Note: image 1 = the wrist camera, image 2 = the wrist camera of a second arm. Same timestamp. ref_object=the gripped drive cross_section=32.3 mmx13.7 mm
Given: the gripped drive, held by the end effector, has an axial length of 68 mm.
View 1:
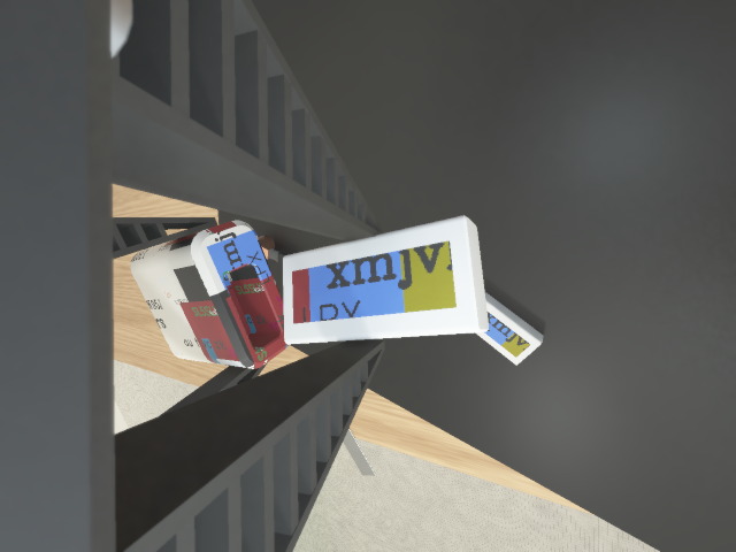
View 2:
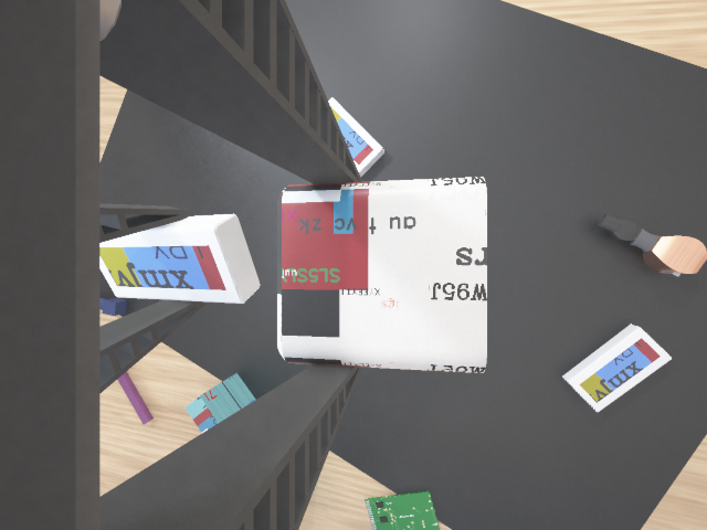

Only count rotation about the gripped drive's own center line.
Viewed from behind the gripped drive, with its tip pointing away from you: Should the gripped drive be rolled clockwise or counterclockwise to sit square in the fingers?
counterclockwise
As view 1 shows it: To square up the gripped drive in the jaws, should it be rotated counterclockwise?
yes
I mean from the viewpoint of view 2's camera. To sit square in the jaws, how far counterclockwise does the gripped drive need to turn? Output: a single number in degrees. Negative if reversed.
-7
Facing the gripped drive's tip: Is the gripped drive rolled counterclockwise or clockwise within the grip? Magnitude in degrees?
7° counterclockwise
